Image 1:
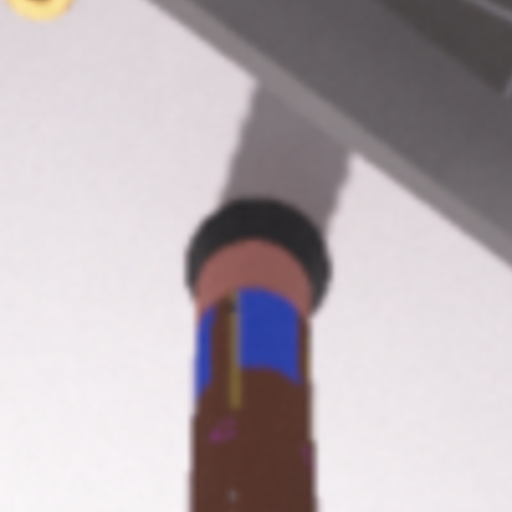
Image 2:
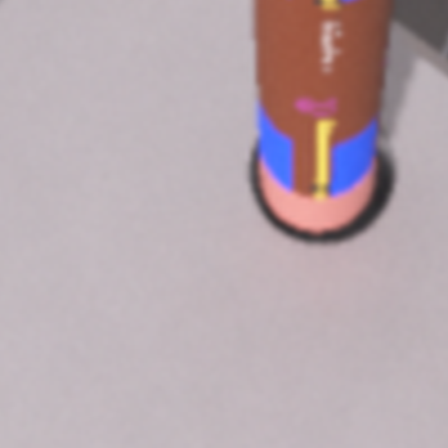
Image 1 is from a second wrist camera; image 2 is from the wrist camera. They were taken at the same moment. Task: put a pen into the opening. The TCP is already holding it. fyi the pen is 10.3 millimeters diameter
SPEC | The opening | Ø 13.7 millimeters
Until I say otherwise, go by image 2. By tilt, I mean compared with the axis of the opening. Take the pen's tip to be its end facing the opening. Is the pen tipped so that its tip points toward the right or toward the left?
Its tip points toward the left.

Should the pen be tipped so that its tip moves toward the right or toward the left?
Its tip should move toward the right.

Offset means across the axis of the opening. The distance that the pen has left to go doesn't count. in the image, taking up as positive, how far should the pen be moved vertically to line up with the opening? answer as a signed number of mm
+1.1 mm
